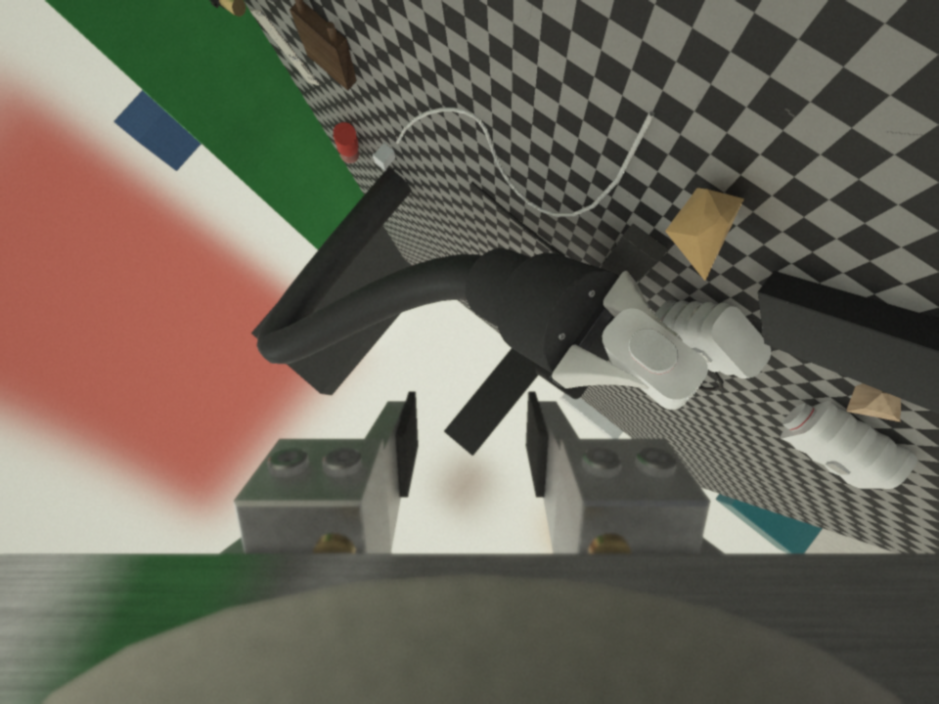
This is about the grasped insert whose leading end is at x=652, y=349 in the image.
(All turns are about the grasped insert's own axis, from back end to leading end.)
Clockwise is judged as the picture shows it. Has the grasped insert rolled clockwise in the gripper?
yes
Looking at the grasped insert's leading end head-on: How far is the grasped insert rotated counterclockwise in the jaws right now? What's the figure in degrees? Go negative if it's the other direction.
-8
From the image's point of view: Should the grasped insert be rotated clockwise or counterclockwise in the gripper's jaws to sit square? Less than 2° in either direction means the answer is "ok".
counterclockwise
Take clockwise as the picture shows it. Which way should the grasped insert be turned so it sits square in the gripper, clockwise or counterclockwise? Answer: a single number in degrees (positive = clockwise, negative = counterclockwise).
-8
